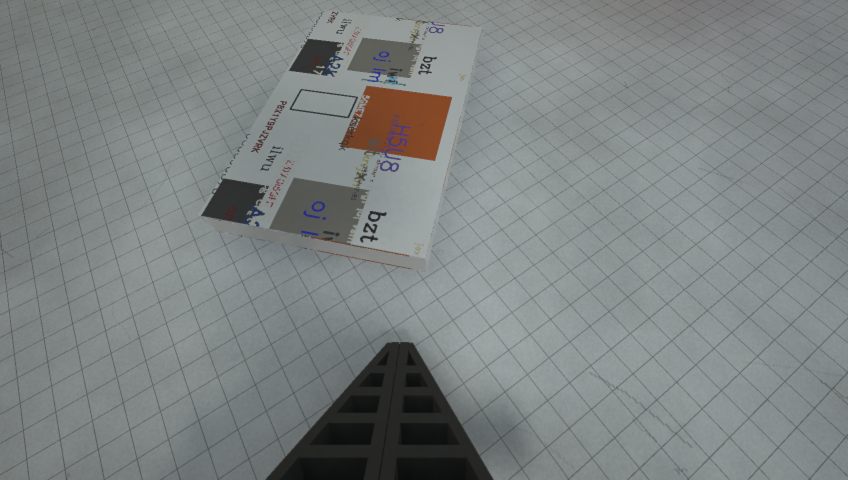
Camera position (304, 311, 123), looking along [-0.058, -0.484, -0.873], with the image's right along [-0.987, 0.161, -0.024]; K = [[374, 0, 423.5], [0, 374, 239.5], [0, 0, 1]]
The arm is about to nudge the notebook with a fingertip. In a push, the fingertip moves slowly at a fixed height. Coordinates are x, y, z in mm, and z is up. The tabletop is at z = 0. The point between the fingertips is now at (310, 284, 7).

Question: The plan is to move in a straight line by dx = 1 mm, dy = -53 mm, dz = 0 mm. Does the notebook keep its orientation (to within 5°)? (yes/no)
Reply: yes

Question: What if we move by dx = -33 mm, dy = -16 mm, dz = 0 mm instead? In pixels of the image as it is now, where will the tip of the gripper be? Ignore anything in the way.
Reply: (491, 286)

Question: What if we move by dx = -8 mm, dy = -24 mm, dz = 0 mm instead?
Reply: (415, 277)

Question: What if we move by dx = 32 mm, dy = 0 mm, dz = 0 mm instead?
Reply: (294, 370)

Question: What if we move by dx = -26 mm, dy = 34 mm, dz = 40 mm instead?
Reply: (557, 475)
